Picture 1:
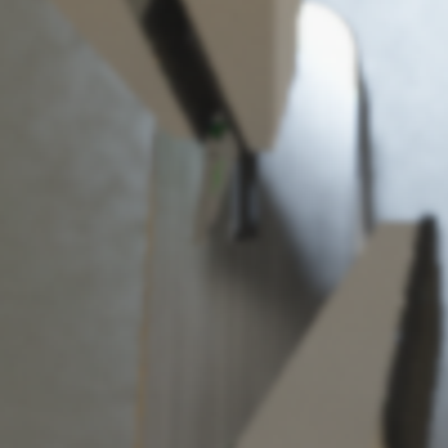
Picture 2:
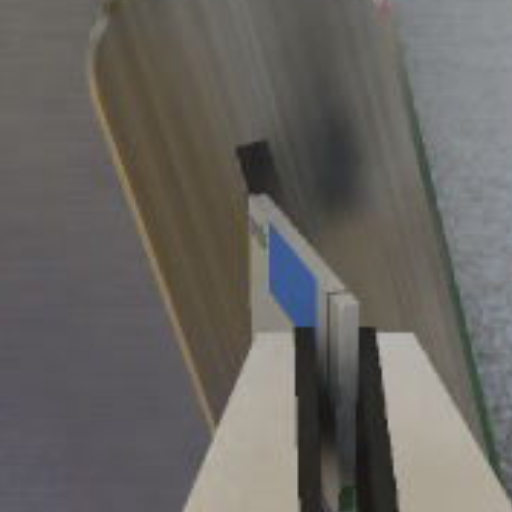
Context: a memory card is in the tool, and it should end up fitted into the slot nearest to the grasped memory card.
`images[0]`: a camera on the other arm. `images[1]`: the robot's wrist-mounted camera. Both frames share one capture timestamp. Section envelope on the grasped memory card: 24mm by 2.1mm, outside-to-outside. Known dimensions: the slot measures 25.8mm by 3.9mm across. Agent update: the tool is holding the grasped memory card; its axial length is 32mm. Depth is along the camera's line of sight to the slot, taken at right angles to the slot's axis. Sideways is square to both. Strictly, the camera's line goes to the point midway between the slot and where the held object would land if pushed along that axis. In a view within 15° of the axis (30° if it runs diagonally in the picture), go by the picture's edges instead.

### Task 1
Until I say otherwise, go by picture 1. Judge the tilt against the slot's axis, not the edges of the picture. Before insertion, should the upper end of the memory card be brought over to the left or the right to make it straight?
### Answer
left
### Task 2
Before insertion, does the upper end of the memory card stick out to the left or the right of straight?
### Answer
right
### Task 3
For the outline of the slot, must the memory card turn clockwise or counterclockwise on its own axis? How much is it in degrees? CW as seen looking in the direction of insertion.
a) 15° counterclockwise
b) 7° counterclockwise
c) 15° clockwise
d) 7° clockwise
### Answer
a
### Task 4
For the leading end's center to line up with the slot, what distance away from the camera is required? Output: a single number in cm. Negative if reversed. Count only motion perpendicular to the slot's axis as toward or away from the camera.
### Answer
0.2
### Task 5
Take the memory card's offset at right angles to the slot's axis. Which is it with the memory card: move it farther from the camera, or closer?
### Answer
Move it farther from the camera, 2 mm.
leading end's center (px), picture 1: [219, 183]
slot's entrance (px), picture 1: [246, 170]
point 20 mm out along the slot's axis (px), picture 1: [219, 107]
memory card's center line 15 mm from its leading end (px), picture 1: [227, 136]
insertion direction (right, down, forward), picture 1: [0.02, 0.48, 0.87]
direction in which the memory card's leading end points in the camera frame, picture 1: [-0.28, 0.49, 0.82]
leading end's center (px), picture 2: [258, 287]
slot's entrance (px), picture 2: [279, 240]
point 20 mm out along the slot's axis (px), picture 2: [280, 326]
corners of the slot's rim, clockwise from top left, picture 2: [235, 149], [266, 141], [321, 325], [291, 331]
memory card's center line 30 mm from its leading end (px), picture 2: [341, 405]
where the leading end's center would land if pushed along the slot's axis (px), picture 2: [258, 274]
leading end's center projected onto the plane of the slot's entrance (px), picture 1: [223, 193]
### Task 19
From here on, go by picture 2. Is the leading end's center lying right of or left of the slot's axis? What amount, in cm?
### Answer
left, 0.3 cm
